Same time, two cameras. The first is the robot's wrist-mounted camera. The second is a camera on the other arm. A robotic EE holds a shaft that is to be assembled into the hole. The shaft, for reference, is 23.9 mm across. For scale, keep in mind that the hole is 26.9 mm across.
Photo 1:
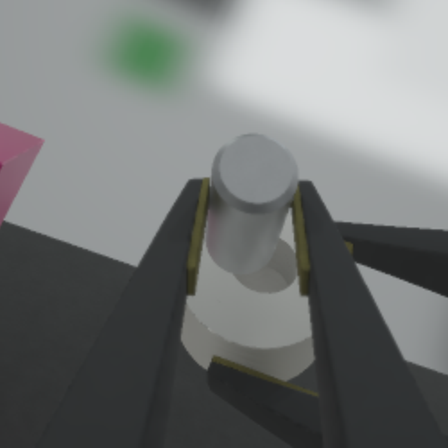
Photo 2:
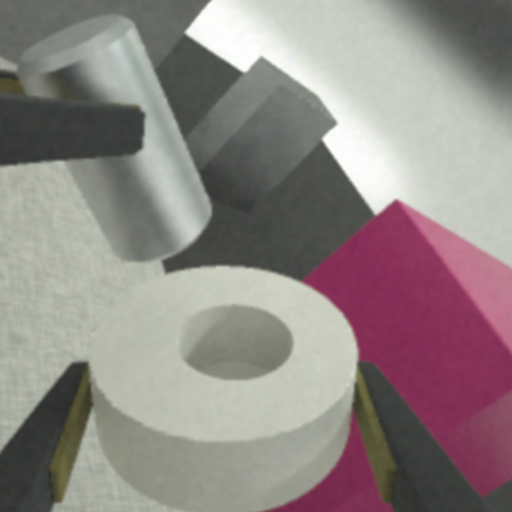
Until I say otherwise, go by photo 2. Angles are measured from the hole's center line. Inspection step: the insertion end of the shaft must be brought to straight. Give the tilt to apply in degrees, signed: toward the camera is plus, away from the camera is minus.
5°
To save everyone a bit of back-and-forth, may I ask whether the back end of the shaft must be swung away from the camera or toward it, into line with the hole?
Away
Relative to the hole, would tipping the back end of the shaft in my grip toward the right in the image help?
Yes
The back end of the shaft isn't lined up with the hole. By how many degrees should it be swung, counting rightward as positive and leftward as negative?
+20°
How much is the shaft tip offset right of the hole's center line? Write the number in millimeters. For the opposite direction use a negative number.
-15
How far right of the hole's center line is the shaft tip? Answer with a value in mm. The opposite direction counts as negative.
-15
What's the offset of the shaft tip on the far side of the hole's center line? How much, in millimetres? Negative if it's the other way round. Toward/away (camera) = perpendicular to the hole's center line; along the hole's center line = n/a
7
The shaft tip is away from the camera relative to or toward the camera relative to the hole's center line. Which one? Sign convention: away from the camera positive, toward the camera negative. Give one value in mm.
7
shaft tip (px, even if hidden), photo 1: (240, 238)
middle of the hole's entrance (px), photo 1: (264, 261)
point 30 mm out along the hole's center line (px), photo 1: (276, 200)
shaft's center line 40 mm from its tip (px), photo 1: (253, 180)
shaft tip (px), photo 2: (164, 232)
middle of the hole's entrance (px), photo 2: (234, 339)
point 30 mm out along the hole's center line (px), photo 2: (235, 222)
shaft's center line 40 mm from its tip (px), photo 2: (86, 70)
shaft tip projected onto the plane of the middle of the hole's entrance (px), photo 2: (168, 321)
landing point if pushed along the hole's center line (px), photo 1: (232, 288)
